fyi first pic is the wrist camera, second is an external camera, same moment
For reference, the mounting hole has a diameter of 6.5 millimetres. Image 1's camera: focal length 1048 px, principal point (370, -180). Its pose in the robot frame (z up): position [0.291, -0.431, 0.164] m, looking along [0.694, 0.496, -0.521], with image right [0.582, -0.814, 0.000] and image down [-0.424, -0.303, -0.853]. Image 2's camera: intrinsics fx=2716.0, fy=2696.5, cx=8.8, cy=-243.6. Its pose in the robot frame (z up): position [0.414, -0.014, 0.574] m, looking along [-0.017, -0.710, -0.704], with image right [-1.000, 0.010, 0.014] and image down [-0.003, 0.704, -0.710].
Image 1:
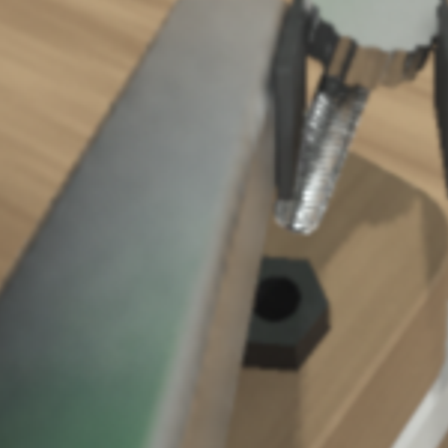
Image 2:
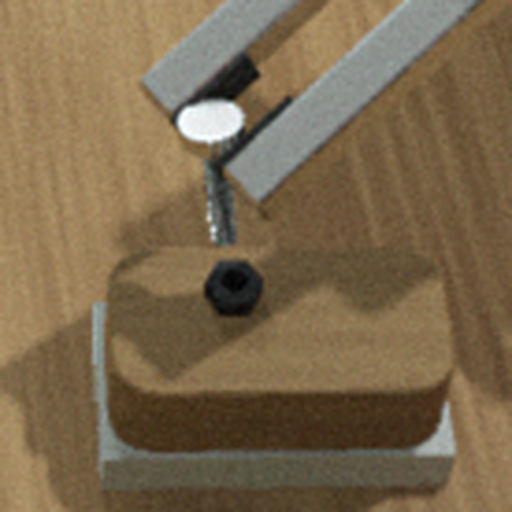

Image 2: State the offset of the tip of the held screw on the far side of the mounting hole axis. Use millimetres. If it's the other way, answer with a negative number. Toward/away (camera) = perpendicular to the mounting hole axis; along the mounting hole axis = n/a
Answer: +1
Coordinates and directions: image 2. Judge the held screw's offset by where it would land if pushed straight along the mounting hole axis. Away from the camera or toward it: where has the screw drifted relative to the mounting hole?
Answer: Away from it
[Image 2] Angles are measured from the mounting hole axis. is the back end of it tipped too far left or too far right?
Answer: left
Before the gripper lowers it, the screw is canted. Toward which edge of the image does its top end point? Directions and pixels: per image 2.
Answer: Left
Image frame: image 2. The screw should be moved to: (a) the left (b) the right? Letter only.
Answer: b
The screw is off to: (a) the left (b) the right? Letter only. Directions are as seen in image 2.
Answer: a
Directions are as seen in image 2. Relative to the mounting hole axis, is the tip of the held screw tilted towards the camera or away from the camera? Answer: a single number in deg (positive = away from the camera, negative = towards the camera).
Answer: -12
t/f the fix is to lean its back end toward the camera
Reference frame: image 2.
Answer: true
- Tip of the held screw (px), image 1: (296, 213)
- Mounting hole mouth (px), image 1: (275, 298)
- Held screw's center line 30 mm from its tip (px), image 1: (363, 36)
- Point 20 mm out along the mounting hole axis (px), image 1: (267, 192)
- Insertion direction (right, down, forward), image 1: [0.00, 0.85, 0.52]
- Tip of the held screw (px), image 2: (225, 239)
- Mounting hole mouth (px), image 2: (234, 281)
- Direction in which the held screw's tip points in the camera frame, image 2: [0.13, 0.84, 0.52]
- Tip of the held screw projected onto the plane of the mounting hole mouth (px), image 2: (221, 275)
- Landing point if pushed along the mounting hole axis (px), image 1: (300, 288)
